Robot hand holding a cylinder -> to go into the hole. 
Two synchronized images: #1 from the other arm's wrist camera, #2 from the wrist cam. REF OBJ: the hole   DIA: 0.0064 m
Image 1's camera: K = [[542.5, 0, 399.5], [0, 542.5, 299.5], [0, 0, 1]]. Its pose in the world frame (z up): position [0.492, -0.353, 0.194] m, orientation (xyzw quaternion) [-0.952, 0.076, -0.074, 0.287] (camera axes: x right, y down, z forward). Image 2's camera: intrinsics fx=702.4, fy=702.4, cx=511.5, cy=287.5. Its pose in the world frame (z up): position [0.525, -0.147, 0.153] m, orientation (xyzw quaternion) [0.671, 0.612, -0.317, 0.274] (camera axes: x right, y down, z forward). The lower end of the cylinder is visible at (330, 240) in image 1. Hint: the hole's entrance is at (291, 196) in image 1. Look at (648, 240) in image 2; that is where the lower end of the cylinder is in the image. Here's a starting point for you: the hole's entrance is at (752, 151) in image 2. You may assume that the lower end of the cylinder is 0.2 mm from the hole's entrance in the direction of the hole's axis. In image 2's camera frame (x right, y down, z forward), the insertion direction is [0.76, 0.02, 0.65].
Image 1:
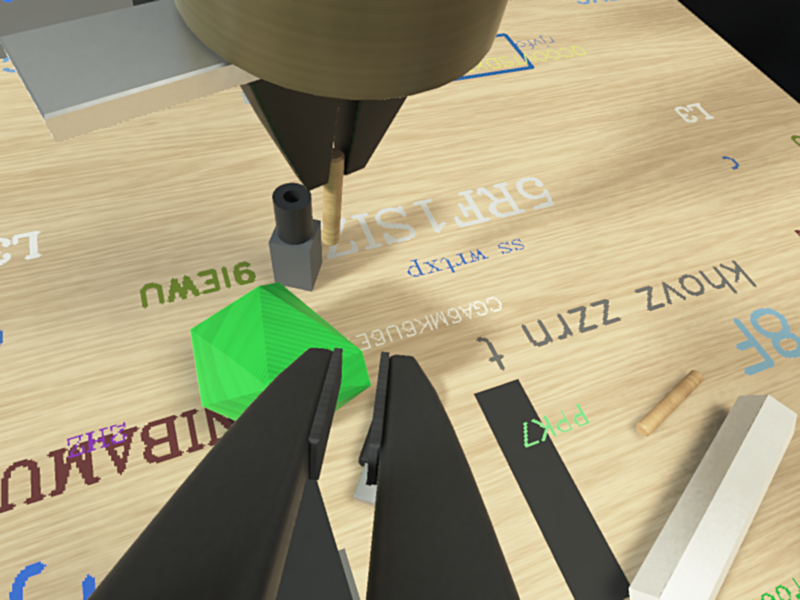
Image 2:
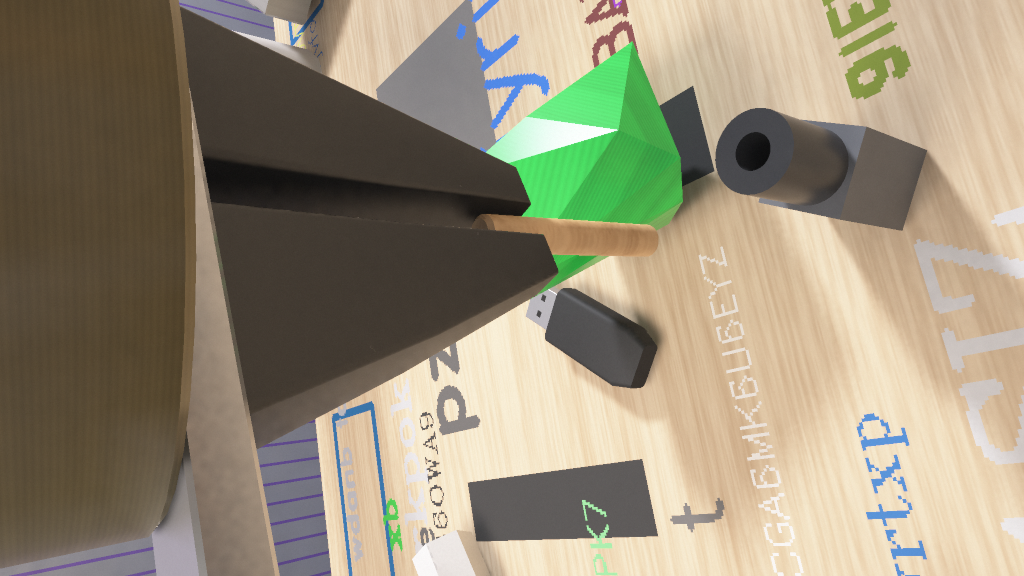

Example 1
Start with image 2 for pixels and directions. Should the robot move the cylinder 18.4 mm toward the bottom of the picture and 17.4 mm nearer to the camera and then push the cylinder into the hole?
No. That move goes the wrong way. Swing the cylinder's back end 2° toward the top of the picture, pivoting on its leading end. Shift the cylinder 18.4 mm toward the top of the picture and 17.4 mm nearer to the camera. Then push it straight in.
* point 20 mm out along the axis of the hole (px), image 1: (287, 154)
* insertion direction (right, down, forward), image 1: [-0.10, 0.56, 0.82]
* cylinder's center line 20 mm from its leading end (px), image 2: (572, 237)
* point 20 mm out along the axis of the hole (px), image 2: (679, 131)
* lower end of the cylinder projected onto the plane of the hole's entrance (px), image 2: (649, 240)
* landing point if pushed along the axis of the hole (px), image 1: (330, 240)
